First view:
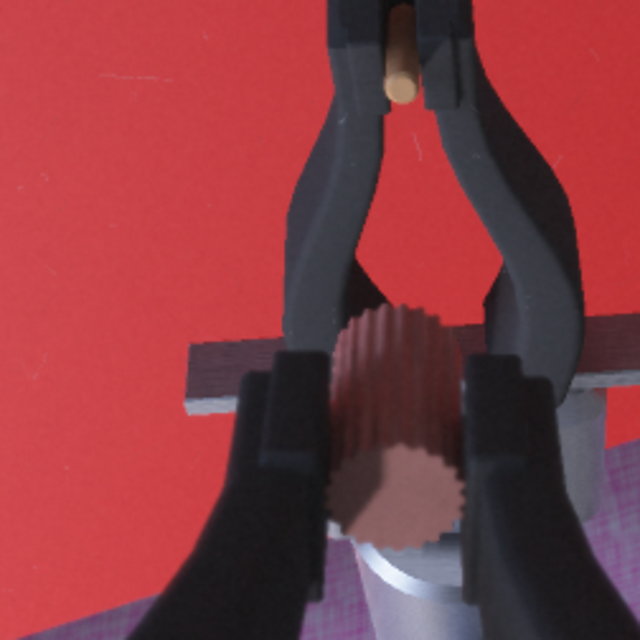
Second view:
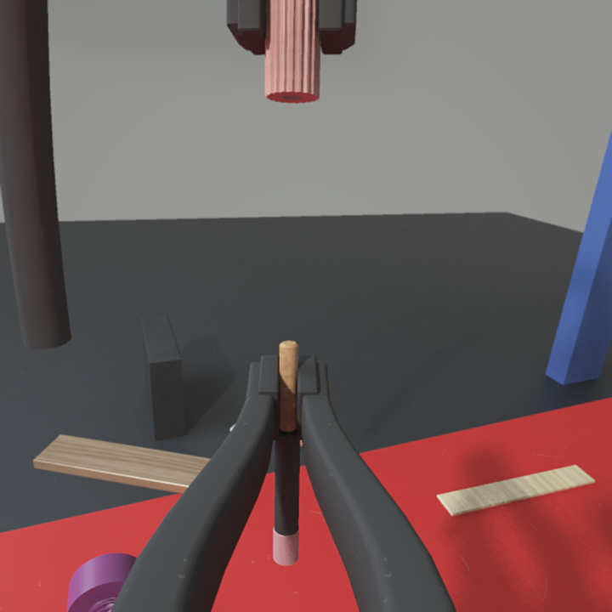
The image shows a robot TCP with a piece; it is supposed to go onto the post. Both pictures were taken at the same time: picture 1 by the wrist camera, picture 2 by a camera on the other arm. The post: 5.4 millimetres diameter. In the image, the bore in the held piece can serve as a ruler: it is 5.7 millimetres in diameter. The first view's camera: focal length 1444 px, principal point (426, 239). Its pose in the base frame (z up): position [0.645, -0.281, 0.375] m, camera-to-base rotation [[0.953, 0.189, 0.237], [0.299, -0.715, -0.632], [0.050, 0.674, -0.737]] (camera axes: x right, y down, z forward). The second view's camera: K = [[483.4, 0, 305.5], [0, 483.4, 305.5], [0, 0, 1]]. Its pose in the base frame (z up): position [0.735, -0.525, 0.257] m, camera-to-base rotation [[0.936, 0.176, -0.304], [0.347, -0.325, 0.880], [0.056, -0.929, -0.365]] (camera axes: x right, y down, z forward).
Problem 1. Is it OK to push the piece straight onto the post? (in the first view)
Yes. It's lined up and straight, so push it straight on.
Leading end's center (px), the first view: (397, 354)
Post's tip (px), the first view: (402, 89)
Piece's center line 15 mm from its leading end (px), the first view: (395, 440)
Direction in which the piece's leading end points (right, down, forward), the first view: [-0.01, -0.54, 0.84]
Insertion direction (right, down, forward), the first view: [-0.01, -0.54, 0.84]
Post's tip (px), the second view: (288, 342)
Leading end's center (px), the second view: (292, 97)
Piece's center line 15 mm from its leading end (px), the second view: (293, 36)
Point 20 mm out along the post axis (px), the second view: (289, 274)
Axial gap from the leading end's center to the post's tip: 67.3 mm
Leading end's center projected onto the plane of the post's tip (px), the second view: (289, 342)
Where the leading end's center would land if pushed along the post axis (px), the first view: (402, 89)
